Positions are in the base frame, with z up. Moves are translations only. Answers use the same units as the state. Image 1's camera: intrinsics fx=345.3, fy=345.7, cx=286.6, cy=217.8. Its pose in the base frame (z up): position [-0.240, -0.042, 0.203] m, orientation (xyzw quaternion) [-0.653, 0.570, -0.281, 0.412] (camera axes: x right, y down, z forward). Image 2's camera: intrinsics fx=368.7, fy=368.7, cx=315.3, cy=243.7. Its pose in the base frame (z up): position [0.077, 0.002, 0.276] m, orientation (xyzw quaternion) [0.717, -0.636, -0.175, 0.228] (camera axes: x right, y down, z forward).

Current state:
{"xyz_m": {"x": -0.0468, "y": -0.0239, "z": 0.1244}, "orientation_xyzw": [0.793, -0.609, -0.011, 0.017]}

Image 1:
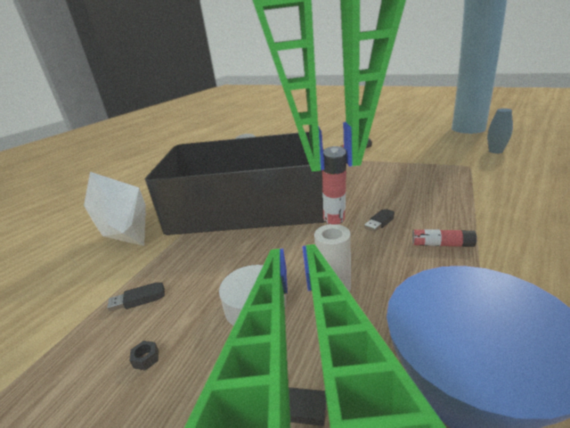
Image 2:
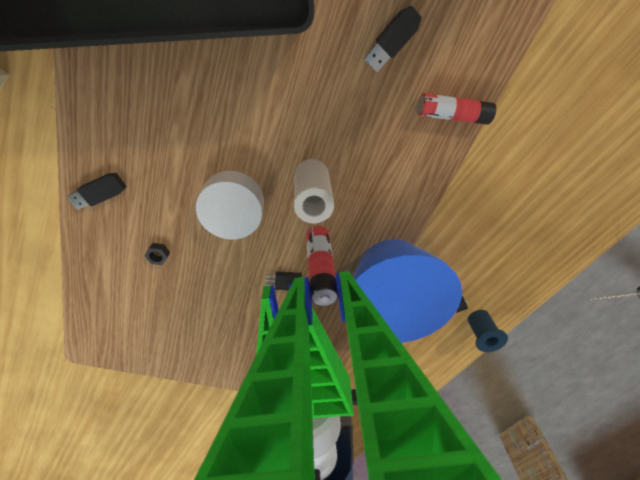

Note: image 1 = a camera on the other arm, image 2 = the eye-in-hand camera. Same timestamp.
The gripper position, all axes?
{"x": -0.0468, "y": -0.0239, "z": 0.1244}

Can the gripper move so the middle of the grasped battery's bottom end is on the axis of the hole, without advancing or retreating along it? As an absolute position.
{"x": -0.0372, "y": -0.0211, "z": 0.1244}
